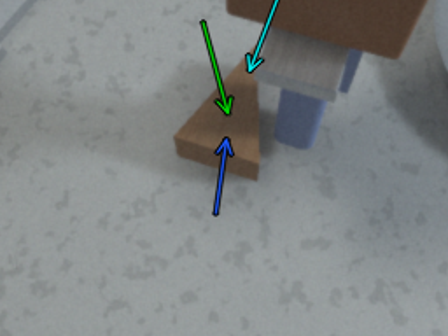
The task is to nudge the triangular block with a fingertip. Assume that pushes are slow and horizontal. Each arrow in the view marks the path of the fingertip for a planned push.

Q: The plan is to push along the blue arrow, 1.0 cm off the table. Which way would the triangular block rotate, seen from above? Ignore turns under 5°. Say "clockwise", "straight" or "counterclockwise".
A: straight
